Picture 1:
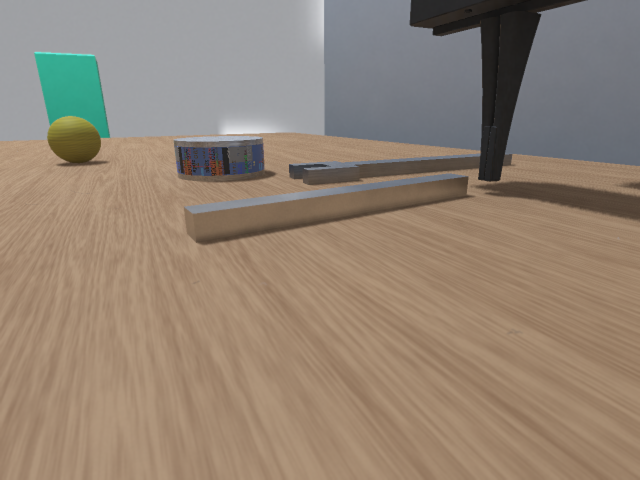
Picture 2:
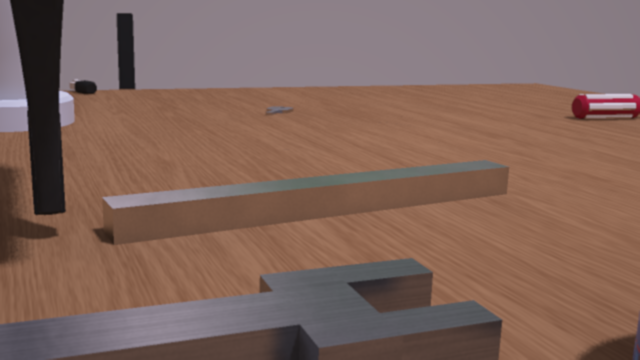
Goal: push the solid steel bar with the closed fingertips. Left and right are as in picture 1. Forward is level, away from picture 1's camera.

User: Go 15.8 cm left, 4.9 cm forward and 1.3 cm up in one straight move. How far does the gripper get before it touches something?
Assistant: About 2.1 cm
